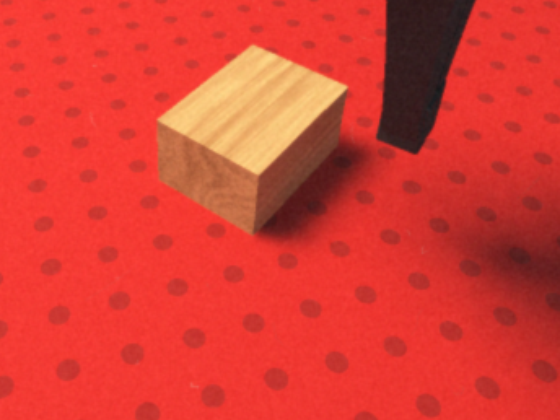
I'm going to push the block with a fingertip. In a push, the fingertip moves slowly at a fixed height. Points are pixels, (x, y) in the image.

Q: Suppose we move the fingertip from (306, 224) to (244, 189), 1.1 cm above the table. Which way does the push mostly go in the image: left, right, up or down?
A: left

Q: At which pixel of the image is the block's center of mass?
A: (252, 133)

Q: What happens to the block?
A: It slides, and turns clockwise by about 15° (seen from above).
